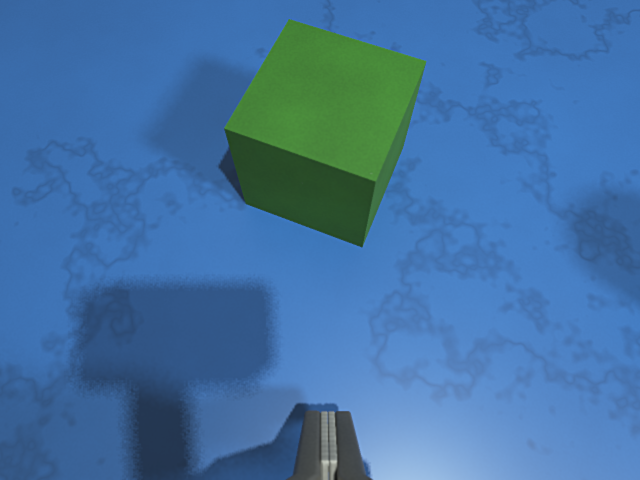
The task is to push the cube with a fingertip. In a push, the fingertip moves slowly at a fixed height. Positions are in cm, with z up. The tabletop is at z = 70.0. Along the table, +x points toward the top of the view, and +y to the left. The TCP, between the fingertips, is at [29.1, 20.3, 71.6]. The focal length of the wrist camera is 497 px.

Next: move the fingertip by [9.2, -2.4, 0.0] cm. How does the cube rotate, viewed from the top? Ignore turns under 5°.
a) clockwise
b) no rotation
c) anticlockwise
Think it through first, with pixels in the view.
The push goes from [327, 425] to [390, 161].
In the view, it goes mostly up.
The center of mass is at [327, 139]. Projected to the push's height, it's at [327, 152].
The push's line passes right of the center of mass.
Pushing up, right of the center of mass, turns it counterclockwise.
Answer: c

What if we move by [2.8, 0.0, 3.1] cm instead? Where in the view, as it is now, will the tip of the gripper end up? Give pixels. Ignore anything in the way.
[328, 303]

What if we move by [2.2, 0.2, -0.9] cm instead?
[321, 358]

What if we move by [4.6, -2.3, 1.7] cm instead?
[402, 258]
